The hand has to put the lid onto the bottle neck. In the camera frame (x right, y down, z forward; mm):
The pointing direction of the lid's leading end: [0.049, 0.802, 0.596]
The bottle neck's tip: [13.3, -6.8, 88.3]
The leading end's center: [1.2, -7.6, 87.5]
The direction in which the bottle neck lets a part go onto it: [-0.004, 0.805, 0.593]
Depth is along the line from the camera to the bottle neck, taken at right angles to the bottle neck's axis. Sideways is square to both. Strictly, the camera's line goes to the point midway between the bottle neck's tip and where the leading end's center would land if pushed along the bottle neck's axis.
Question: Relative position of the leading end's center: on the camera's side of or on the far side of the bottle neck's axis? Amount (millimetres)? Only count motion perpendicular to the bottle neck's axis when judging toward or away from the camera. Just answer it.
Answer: camera's side, 1.3 mm

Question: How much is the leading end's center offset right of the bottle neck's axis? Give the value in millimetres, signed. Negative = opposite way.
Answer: -12.0

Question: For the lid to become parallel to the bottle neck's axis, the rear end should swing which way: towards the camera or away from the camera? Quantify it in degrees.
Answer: away, 1°

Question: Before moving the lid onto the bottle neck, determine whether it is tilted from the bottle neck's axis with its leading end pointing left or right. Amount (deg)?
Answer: right, 3°
